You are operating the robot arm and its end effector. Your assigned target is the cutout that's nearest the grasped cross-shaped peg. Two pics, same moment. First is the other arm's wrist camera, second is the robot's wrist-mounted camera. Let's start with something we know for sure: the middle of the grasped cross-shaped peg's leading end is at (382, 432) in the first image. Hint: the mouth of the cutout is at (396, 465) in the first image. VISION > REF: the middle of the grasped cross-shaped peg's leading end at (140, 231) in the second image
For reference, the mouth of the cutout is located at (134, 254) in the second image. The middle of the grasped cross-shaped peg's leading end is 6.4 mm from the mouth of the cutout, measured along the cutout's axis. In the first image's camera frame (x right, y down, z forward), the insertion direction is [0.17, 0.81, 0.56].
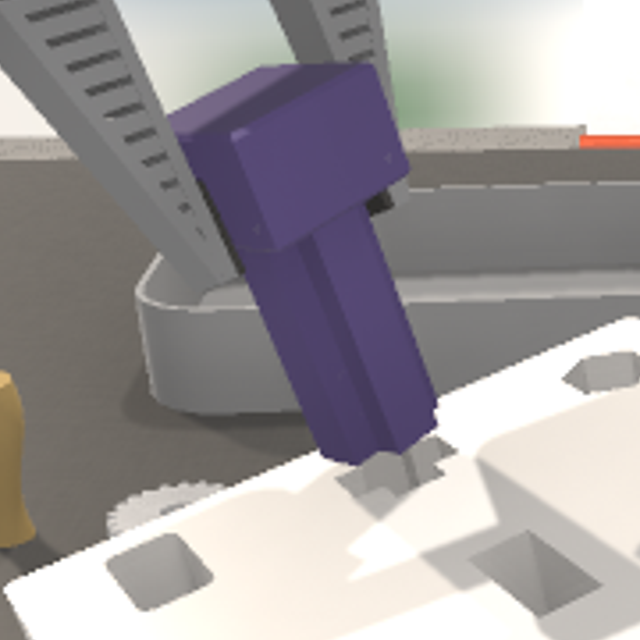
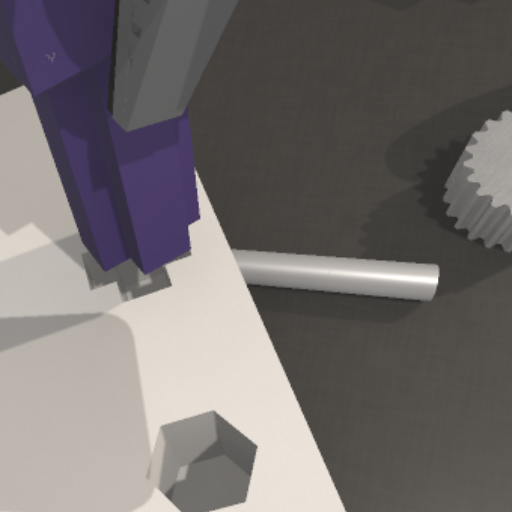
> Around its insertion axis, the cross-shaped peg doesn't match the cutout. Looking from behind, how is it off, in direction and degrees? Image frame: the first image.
Counter-clockwise by 17°
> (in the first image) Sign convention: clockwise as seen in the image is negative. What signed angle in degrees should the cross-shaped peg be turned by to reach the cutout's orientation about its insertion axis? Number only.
-17
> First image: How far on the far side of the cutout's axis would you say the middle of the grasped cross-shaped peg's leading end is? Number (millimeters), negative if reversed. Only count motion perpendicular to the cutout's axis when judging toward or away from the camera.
+2.5
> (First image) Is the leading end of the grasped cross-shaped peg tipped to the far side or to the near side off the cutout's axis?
near side
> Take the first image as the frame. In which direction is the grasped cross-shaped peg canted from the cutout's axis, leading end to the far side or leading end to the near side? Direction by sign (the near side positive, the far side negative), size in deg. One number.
+2
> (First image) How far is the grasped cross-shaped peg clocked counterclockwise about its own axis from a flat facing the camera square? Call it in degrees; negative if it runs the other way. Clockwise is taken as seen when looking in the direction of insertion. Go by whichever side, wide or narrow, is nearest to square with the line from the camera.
+33
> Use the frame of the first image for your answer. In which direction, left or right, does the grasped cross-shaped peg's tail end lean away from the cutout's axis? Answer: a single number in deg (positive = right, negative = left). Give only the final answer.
-5
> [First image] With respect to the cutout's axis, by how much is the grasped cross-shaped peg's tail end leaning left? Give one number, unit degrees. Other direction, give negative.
+5
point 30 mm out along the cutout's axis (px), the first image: (357, 325)
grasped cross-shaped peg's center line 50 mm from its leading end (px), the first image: (285, 191)
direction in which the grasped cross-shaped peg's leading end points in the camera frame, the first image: [0.27, 0.80, 0.54]
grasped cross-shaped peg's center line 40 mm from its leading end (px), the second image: (98, 49)
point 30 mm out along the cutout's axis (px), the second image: (99, 152)
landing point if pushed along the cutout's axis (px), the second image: (145, 249)
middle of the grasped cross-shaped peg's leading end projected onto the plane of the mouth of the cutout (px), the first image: (390, 460)
